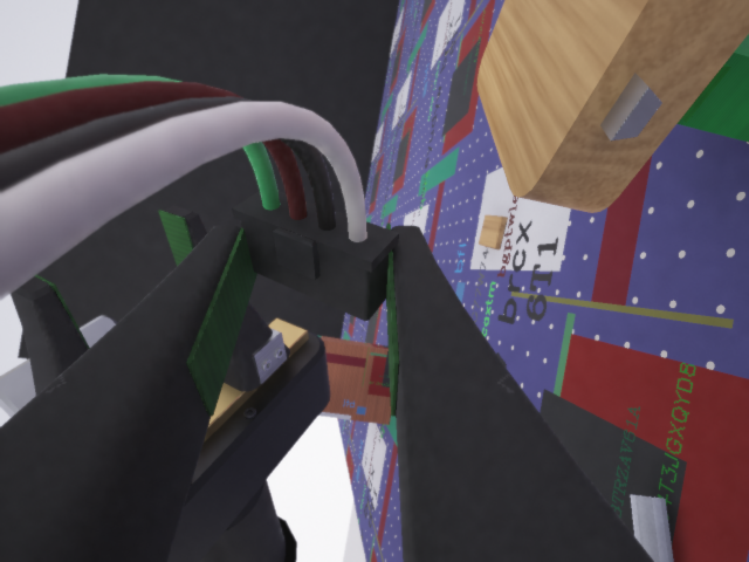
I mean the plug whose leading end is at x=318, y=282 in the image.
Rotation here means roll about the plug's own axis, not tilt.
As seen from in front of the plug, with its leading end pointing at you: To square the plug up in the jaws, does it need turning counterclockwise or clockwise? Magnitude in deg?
31° clockwise
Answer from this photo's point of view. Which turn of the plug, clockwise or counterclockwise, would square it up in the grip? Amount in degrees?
31° counterclockwise
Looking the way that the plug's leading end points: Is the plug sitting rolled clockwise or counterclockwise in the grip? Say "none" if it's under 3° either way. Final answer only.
Clockwise
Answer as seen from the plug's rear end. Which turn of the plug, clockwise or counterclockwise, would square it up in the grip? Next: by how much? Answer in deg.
31° counterclockwise
